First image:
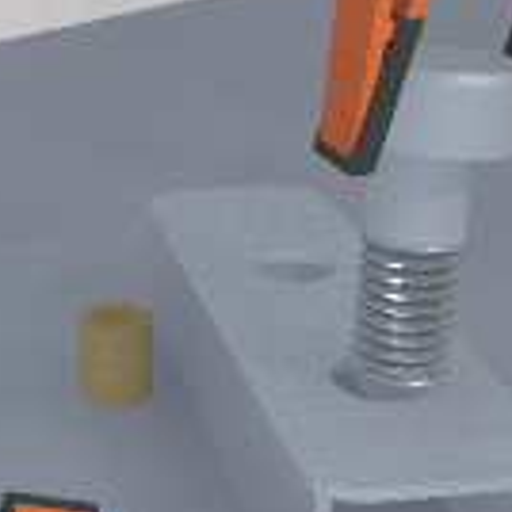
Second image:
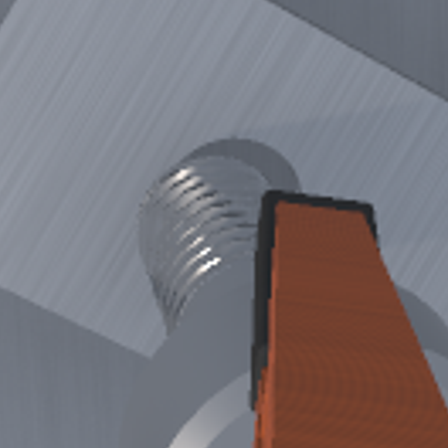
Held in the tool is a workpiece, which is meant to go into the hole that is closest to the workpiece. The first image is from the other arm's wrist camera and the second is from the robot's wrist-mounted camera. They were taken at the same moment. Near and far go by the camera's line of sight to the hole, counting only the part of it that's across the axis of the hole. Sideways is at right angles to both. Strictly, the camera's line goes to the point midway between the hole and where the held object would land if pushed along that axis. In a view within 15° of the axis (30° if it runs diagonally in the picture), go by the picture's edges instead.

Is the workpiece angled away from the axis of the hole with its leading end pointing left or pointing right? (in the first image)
Left
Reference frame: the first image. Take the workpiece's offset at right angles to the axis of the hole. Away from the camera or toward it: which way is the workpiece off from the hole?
toward
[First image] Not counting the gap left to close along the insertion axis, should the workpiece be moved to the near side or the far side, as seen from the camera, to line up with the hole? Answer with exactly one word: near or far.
far
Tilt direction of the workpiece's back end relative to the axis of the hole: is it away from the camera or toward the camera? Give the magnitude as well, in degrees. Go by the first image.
Away, 5.0°
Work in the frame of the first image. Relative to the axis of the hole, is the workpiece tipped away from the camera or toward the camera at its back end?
Away
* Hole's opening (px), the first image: [380, 378]
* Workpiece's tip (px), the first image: [396, 370]
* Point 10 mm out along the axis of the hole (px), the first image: [383, 334]
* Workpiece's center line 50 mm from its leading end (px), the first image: [425, 132]
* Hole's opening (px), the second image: [230, 210]
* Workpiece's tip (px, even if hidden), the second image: [207, 219]
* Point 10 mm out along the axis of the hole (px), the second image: [246, 236]
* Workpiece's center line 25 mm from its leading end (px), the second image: [248, 314]
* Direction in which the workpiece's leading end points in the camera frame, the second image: [-0.22, -0.26, 0.94]
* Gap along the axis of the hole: 3.4 mm
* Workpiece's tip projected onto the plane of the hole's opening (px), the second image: [202, 210]
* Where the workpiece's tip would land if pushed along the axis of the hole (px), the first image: [395, 385]
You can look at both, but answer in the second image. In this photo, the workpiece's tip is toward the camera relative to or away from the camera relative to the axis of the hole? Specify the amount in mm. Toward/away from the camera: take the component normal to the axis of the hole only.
Toward, 2.1 mm
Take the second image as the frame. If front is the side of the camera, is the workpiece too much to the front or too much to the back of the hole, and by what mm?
Too much to the front, 2.1 mm.
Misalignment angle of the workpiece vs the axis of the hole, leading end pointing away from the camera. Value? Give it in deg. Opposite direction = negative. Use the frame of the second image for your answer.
-5.5
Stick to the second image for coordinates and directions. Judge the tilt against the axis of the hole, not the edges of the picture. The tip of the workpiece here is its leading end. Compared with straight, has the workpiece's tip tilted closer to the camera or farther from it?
Closer to the camera.
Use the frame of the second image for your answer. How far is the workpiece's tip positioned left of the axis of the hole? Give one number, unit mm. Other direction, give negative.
3.4
